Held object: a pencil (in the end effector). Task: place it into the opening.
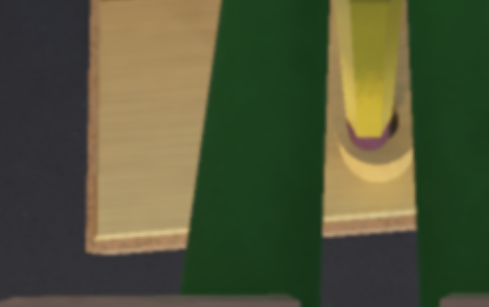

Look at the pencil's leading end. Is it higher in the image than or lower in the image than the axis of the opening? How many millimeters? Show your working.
Leading end at (369, 130), opening at (377, 120)
Gap along the axis ≈ 4.4 mm
Pushed straight in, it lands at (369, 133)
Its miss has a component of 13.2 px down in the image
Scale that way ≈ 5.18 px/mm
Offset = 13.2 / 5.18 = 2.5 mm
Answer: lower, 2.5 mm
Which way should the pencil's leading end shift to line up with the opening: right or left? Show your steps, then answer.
Leading end at (369, 130), opening at (377, 120)
Gap along the axis ≈ 4.4 mm
Pushed straight in, it lands at (369, 133)
Its miss has a component of 8.1 px left
Scale that way ≈ 5.1 px/mm
Offset = 8.1 / 5.1 = 1.6 mm
Answer: right
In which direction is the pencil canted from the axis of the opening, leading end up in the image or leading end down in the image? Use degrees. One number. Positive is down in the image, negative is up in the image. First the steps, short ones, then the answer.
Leading end at (369, 130)
50 mm back along its center line: (368, 69)
If it were straight, that would be at (365, 84)
The difference has a component of 15.8 px up in the image
At about 6.79 px/mm, that's 15.8 / 6.79 = 2.3 mm
Its back end leans asin(2.3 / 50) = 3° that way, so its leading end points down in the image
Answer: +3
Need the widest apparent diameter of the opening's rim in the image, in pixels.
44 px
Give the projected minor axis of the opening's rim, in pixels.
43 px
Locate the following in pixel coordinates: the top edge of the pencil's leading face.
(369, 114)
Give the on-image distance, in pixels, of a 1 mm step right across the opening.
5.1
